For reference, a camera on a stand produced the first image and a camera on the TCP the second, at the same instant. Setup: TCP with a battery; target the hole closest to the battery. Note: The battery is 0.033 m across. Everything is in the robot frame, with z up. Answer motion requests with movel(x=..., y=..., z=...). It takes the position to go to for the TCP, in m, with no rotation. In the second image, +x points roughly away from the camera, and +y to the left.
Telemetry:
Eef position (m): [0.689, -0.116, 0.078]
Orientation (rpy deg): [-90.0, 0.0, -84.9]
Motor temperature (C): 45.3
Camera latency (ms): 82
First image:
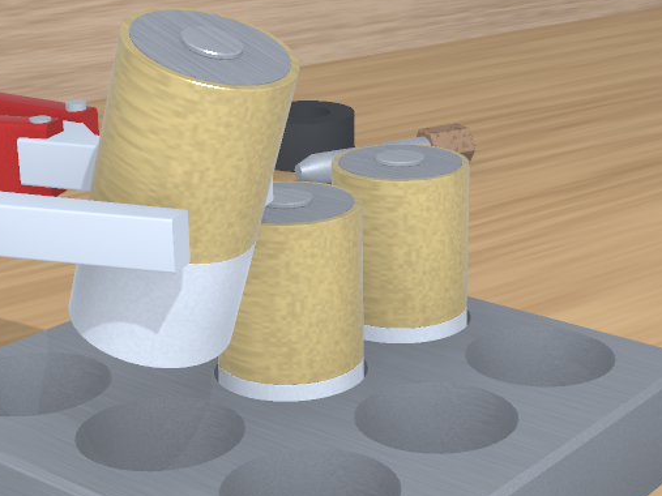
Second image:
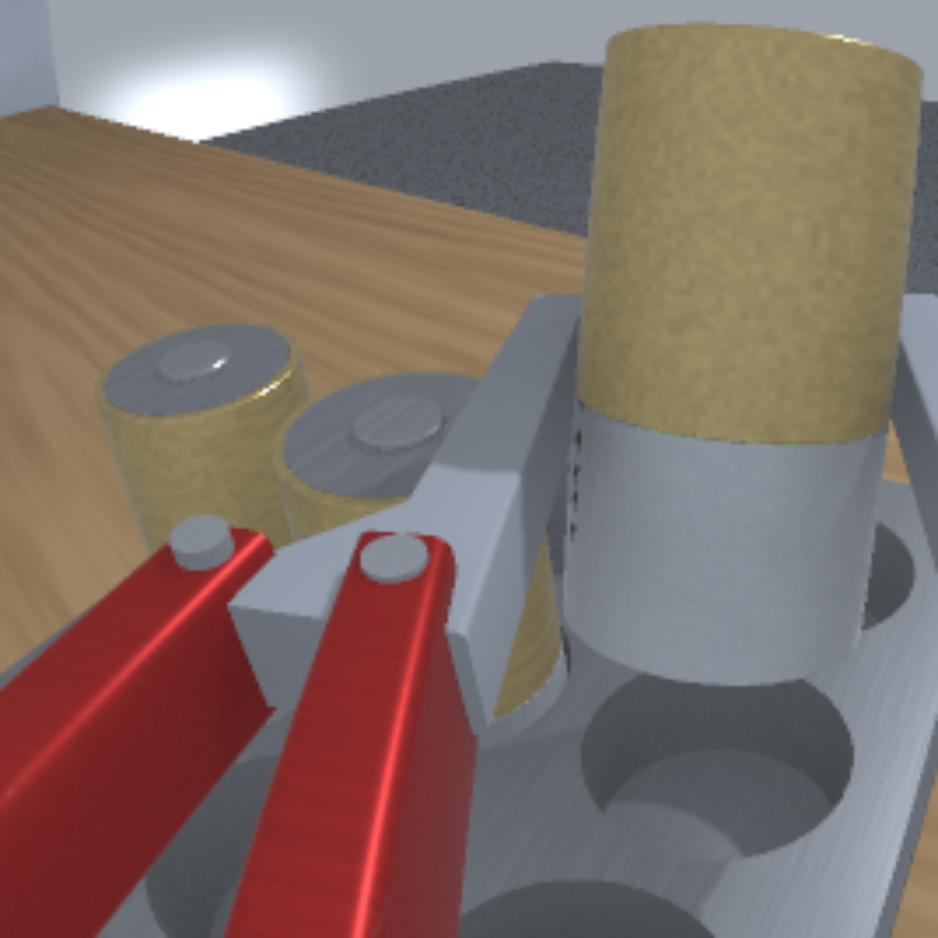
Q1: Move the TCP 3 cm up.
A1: movel(x=0.689, y=-0.116, z=0.108)
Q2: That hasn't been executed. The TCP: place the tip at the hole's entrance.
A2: movel(x=0.690, y=-0.116, z=0.053)
